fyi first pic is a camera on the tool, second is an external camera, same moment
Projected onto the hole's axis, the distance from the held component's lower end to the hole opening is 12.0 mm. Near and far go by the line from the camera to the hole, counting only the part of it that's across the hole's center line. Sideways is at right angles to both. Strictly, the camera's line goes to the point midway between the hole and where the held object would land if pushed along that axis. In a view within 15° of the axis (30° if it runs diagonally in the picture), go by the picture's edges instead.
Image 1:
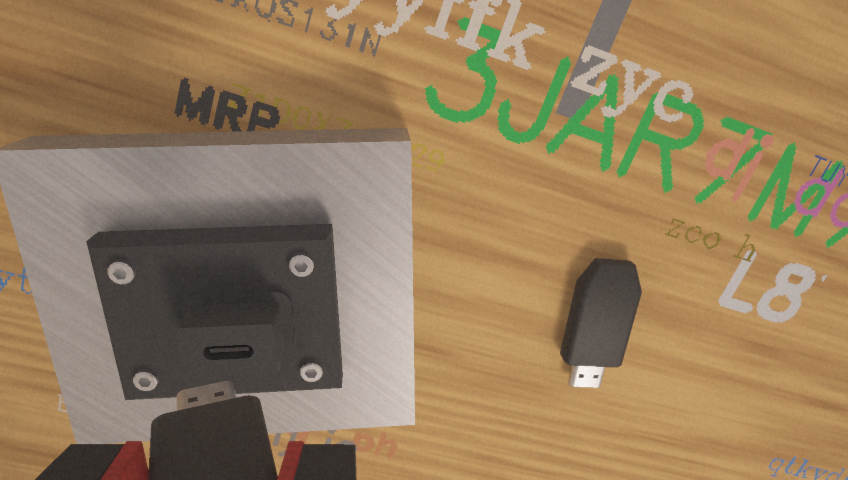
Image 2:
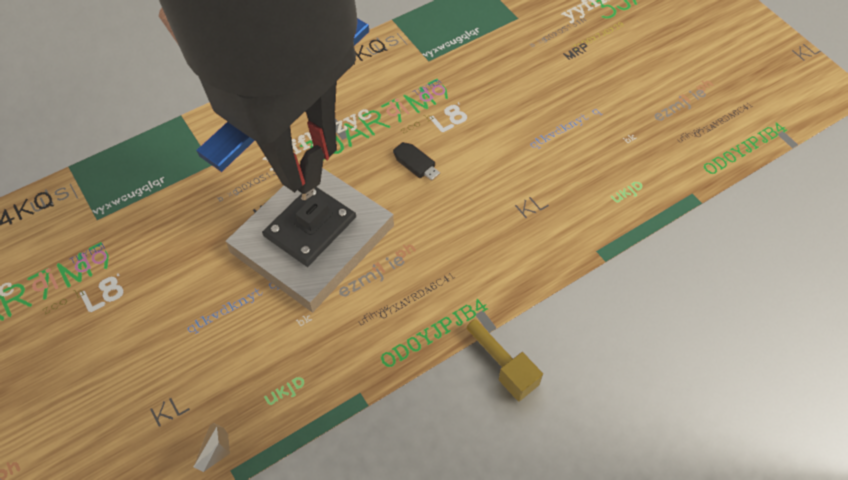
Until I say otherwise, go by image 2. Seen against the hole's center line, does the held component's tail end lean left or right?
Right
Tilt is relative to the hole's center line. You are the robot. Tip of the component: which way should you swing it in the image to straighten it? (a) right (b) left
a
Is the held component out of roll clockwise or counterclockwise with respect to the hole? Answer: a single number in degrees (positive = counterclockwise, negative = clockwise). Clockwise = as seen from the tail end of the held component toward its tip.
-1.1
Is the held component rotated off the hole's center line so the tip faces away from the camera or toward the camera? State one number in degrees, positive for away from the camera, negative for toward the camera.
-11.4
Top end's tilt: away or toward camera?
away
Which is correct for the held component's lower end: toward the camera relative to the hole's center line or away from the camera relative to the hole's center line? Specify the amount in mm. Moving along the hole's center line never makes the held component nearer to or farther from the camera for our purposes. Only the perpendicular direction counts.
Away, 0.4 mm
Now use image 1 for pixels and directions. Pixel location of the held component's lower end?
(206, 391)
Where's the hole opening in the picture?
(228, 352)
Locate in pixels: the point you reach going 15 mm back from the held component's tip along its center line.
(212, 456)
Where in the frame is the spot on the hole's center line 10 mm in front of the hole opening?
(213, 387)
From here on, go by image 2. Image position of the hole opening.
(311, 209)
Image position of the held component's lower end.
(307, 196)
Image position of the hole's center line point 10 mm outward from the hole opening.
(309, 198)
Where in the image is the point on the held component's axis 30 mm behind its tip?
(312, 153)
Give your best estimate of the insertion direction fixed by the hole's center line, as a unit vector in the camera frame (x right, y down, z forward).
[-0.01, 0.52, 0.86]
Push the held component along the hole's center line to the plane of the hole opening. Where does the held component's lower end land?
(310, 208)
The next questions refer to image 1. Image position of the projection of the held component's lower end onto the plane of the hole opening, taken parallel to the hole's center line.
(224, 348)
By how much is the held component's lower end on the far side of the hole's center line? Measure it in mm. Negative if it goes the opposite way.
-0.6
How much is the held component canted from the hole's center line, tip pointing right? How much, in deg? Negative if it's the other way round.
-15.7
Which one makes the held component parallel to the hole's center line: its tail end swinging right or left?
Left
